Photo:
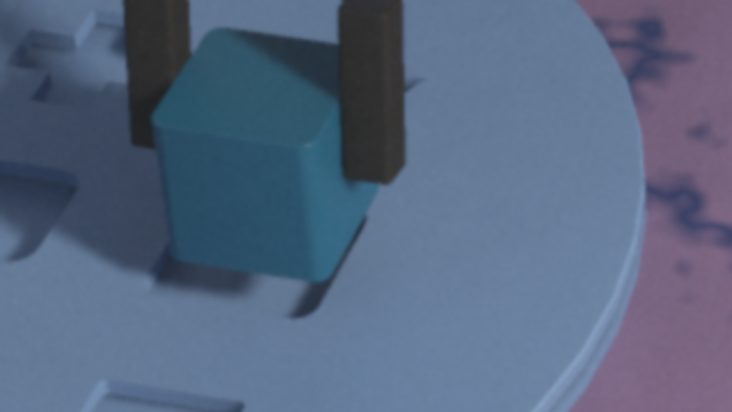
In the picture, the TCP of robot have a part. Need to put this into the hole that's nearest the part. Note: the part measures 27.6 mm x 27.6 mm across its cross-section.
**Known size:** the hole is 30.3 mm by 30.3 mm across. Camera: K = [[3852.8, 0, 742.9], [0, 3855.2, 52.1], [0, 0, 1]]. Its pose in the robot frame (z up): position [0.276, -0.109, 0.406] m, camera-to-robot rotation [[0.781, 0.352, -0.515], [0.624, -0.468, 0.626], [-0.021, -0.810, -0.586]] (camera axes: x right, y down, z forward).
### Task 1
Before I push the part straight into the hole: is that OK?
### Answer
No. Shift the part 3.7 mm left and 3.7 mm to the far side. Then push it straight in.

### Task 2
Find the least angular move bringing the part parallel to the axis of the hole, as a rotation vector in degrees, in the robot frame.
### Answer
[0, 0, 0]

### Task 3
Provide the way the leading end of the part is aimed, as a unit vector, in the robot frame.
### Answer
[0.00, 0.00, -1.00]
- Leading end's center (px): [275, 220]
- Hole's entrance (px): [256, 250]
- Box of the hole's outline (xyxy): [135, 182, 374, 322]
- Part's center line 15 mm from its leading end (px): [267, 147]
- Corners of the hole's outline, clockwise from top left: [205, 182], [374, 209], [310, 322], [135, 293]
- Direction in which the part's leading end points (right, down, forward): [0.02, 0.81, 0.59]

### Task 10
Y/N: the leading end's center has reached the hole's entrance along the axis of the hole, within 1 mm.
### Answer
No
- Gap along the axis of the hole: 8.7 mm
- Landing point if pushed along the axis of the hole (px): [280, 262]
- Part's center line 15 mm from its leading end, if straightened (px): [267, 147]
